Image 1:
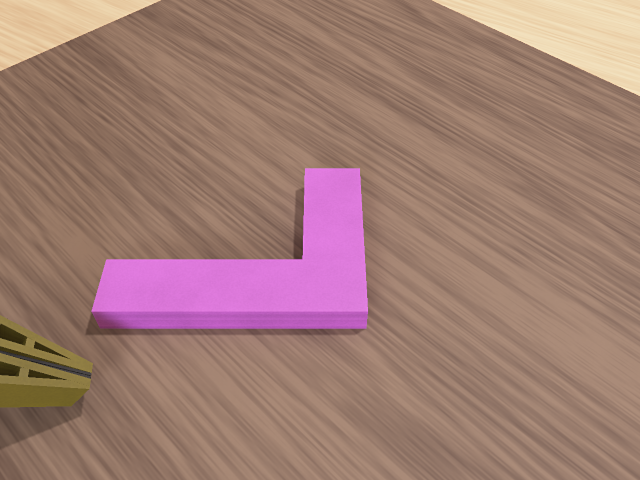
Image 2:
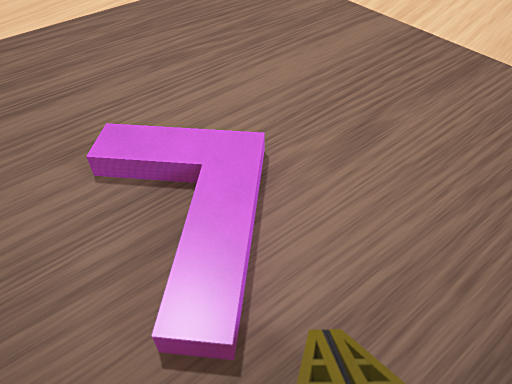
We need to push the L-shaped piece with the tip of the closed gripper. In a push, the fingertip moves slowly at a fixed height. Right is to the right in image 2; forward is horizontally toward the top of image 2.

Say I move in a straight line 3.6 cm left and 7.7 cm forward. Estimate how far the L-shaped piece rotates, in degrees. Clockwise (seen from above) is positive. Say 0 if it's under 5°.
0

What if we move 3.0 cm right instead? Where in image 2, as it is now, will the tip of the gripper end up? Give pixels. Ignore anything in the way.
(415, 351)

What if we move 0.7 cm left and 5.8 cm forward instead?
(293, 218)
